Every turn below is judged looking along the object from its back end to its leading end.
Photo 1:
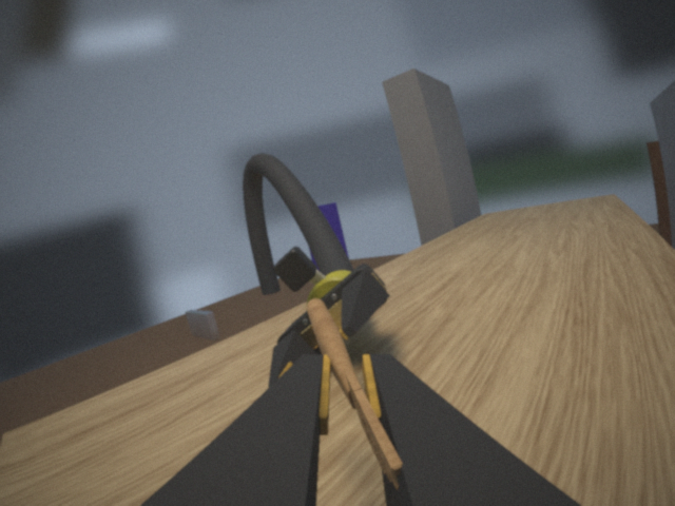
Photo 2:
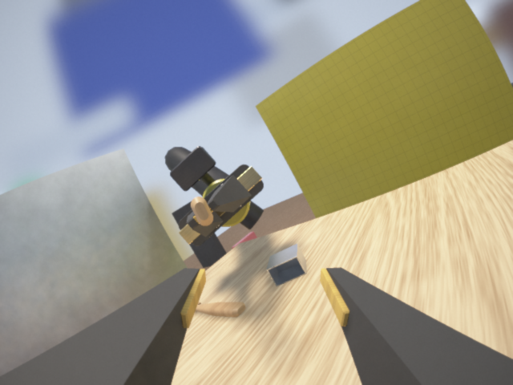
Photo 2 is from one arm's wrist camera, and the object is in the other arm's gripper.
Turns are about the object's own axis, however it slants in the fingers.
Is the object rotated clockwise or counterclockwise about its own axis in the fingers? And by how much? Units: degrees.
counterclockwise, 16°

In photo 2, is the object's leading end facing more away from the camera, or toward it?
toward
